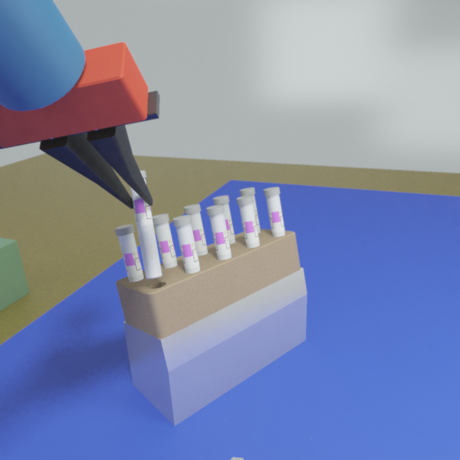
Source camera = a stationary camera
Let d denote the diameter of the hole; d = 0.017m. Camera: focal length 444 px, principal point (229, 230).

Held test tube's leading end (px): (154, 277)
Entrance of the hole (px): (157, 285)
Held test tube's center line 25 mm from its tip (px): (149, 251)
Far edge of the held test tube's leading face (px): (154, 277)
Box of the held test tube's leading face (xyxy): [147, 276, 161, 279]
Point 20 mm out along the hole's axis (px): (152, 265)
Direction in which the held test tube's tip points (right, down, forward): [0.17, 0.99, 0.01]
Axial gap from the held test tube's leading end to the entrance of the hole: 9.2 mm
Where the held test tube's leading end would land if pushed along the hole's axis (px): (156, 286)
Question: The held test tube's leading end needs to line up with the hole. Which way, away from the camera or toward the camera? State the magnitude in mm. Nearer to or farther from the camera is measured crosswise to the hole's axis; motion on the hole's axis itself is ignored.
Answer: Hard to tell from this view: probably between 0.0 mm and 14.0 mm away. A closer look or another angle would help.
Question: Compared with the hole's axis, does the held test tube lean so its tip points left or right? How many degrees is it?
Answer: 3° left
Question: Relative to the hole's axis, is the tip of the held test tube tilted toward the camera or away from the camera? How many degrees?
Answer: 12° toward
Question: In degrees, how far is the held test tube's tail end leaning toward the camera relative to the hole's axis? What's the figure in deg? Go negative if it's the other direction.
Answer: -12
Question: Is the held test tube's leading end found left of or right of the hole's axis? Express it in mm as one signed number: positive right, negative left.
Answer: -1.3
